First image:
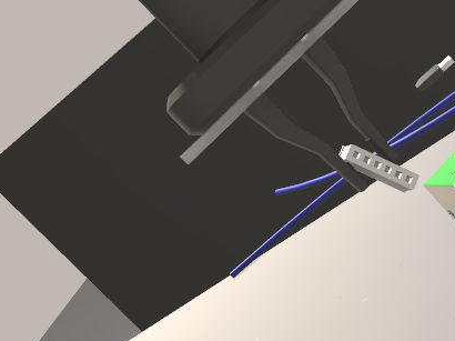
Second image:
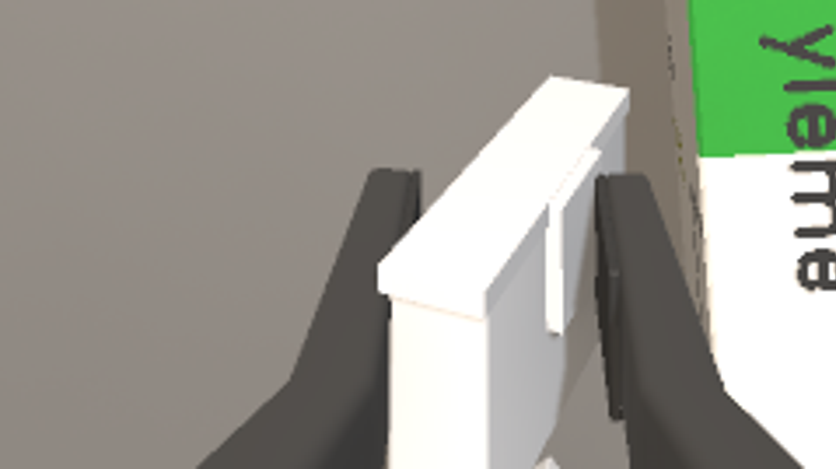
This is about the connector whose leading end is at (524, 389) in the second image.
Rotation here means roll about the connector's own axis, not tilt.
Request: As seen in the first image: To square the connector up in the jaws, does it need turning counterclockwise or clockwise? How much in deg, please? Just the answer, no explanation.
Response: Clockwise, 21°
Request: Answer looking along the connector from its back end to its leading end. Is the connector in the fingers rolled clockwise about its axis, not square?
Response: Yes
